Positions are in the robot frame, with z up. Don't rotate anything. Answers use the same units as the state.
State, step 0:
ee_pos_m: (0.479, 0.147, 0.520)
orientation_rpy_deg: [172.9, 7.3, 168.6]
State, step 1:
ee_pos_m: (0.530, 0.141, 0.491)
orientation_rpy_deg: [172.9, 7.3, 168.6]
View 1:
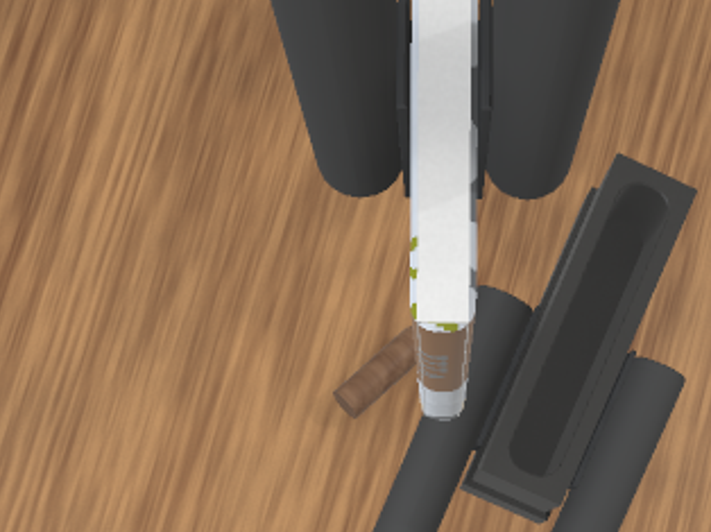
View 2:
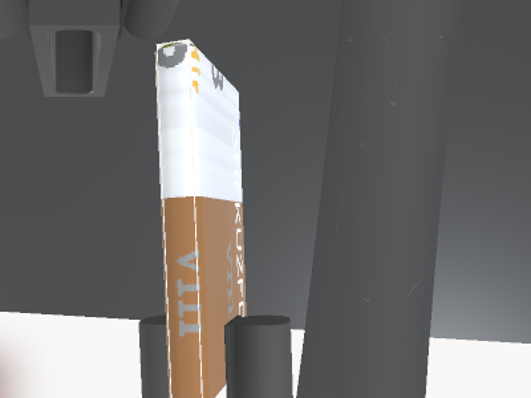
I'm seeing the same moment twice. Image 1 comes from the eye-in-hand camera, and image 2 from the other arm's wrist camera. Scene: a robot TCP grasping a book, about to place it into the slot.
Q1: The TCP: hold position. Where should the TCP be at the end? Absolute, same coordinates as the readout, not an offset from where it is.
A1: (0.530, 0.141, 0.491)
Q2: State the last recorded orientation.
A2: [172.9, 7.3, 168.6]
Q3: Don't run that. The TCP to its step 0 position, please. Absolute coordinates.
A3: (0.479, 0.147, 0.520)
